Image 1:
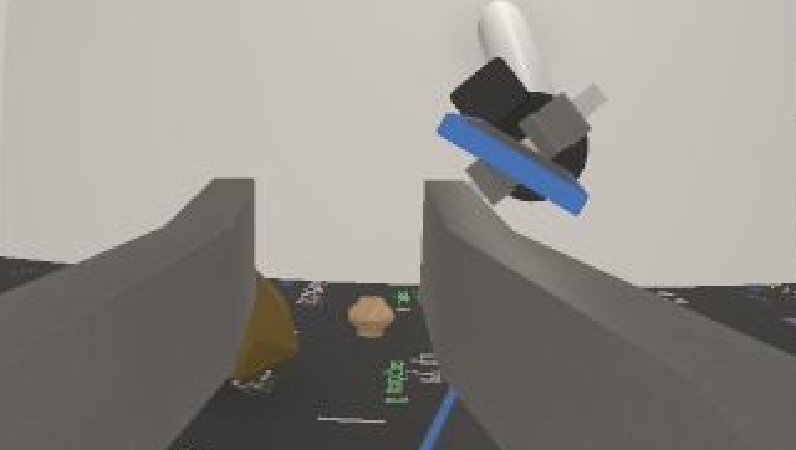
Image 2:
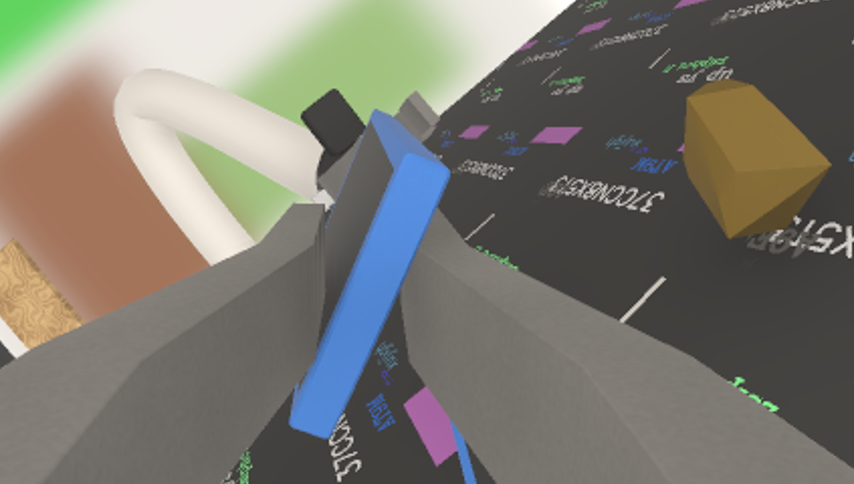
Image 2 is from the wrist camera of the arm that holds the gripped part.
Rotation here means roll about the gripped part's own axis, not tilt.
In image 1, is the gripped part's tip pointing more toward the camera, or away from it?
Toward
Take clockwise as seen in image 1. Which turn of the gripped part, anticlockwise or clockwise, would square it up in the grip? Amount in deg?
Clockwise, 22°
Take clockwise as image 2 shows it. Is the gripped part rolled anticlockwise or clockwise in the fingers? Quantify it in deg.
Clockwise, 22°
